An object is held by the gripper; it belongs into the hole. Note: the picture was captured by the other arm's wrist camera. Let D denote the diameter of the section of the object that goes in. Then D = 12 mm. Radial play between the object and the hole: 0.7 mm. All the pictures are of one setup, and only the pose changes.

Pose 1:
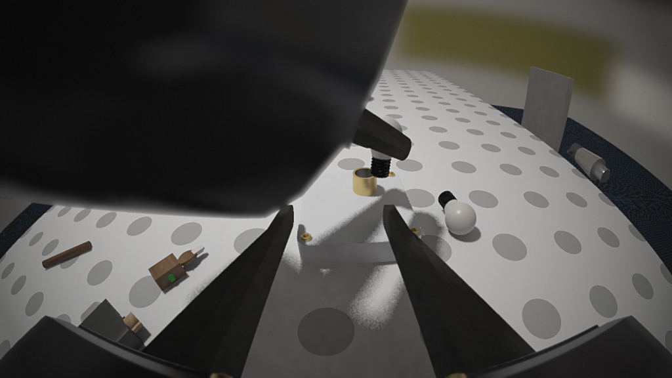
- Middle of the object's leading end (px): (379, 174)
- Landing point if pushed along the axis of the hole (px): (378, 182)
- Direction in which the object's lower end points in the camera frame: [-0.06, 0.89, 0.44]

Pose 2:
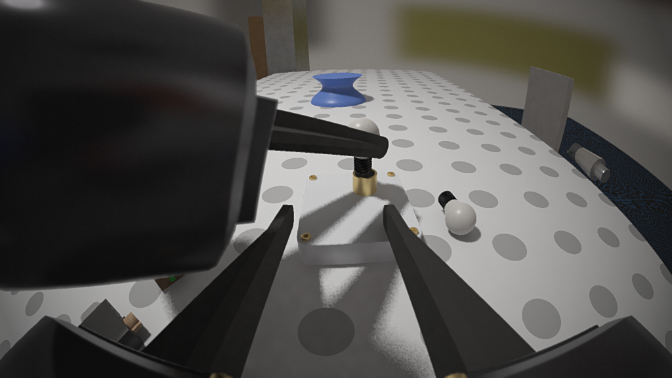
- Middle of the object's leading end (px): (362, 170)
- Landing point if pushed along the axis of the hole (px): (362, 172)
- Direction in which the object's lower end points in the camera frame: [0.05, 0.82, 0.57]

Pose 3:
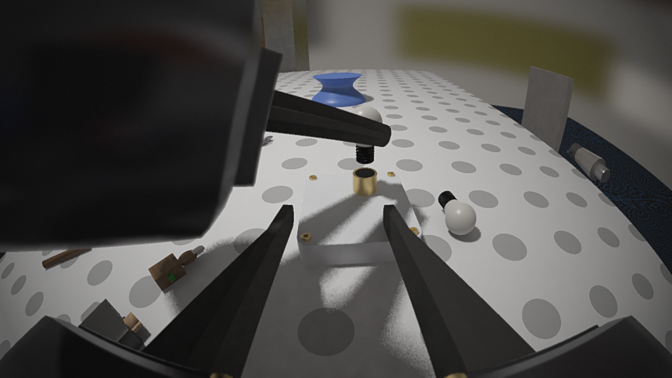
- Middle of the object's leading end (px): (365, 160)
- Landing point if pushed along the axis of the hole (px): (364, 172)
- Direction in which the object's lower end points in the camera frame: [0.04, 0.85, 0.52]

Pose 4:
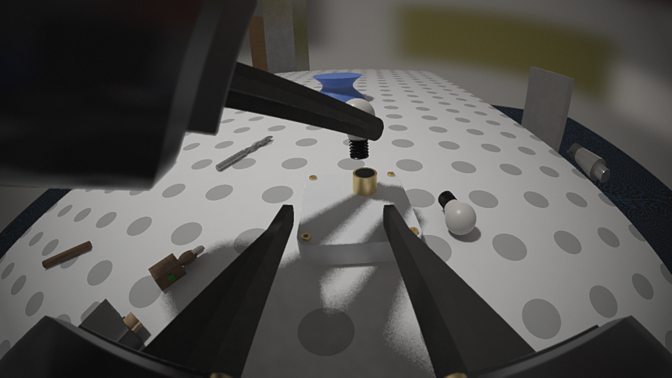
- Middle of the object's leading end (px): (359, 157)
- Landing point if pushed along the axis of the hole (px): (359, 177)
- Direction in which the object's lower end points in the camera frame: [0.07, 0.92, 0.39]
